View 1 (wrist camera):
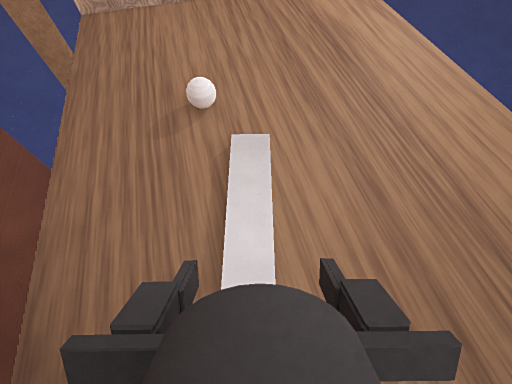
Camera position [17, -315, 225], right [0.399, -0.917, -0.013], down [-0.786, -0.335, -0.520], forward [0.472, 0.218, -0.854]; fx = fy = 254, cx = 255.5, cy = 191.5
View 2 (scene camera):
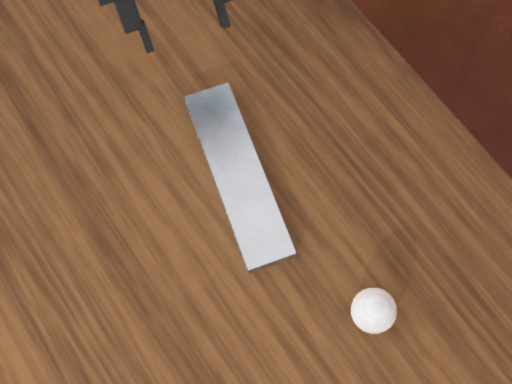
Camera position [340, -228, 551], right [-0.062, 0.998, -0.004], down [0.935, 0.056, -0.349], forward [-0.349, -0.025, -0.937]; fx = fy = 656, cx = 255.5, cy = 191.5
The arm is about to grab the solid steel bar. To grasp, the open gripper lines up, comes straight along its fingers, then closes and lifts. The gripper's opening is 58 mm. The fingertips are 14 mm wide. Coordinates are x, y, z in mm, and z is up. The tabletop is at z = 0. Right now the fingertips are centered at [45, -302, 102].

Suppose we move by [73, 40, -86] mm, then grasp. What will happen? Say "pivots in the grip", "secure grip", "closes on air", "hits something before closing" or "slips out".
secure grip

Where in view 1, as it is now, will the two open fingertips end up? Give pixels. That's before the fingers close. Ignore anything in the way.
[219, 205] and [281, 204]

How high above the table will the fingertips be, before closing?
15 mm
